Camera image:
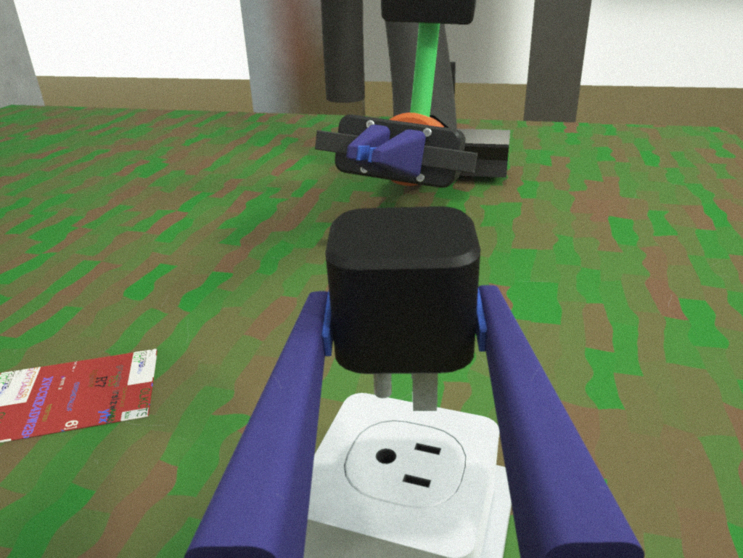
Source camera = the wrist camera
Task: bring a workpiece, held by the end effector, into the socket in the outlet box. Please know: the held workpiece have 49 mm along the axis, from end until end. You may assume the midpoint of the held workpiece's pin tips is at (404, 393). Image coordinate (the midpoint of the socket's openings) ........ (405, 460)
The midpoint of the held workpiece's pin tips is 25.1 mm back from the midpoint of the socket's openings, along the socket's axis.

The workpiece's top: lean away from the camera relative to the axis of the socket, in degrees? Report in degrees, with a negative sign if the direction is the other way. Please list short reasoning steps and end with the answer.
If it were straight, the workpiece would be seen about 50° from end-on
It's seen about 48° from end-on
Its top leans 50 - 48 = 2° towards the camera, so its bottom points away from the camera
Answer: -2

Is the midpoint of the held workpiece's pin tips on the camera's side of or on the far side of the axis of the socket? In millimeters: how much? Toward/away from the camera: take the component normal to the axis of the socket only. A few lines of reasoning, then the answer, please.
Bottom at (404, 393), socket at (405, 460)
Gap along the axis ≈ 25.1 mm
Pushed straight in, it lands at (405, 460)
Its miss has a component of 0.5 px towards the camera
Scale that way ≈ 2.59 px/mm
Offset = 0.5 / 2.59 = 0.2 mm
Answer: 0.2 mm to the camera's side

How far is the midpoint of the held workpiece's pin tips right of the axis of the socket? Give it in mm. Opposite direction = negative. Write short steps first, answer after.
Bottom at (404, 393), socket at (405, 460)
Gap along the axis ≈ 25.1 mm
Pushed straight in, it lands at (405, 460)
Its miss has a component of 0.1 px left
Scale that way ≈ 3.44 px/mm
Offset = 0.1 / 3.44 = 0.0 mm
Answer: 0.0

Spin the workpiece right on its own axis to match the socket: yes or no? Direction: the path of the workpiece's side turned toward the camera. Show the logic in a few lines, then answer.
Across its bottom, its midline runs from (374, 393) to (435, 393)
Matched to the socket, that would run from (376, 388) to (434, 399)
So it's rolled about 17° right
Answer: No
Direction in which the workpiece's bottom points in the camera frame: [0.04, 0.85, 0.52]
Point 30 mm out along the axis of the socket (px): (404, 378)
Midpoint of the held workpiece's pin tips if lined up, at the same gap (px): (404, 393)
